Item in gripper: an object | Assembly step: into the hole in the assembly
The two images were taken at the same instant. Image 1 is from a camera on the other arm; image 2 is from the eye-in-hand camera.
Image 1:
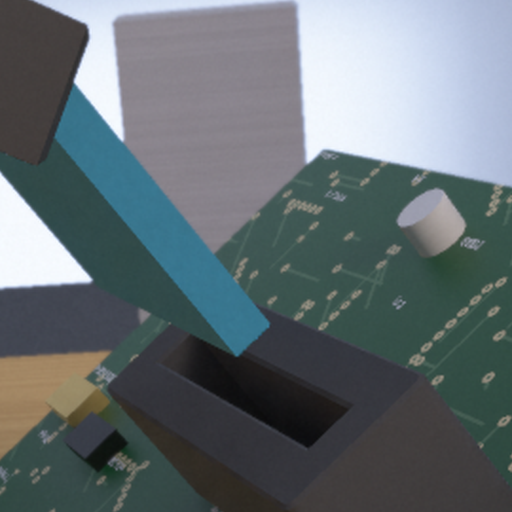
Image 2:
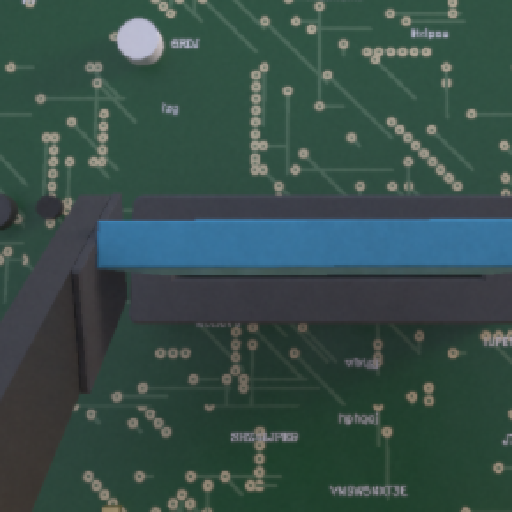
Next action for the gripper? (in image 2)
It's lined up and straight, so slide it straight in.
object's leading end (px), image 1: [176, 305]
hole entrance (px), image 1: [243, 381]
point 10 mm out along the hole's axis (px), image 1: [182, 307]
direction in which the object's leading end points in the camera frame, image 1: [0.61, 0.64, 0.46]
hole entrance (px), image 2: [328, 258]
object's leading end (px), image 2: [328, 258]
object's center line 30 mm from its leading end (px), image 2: [329, 248]
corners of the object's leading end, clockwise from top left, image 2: [167, 242], [490, 241], [491, 274], [166, 275]
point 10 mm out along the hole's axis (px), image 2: [328, 256]
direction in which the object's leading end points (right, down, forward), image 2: [0.00, 0.20, 0.98]
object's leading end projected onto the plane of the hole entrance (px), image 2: [328, 260]
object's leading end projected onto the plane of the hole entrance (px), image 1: [242, 383]
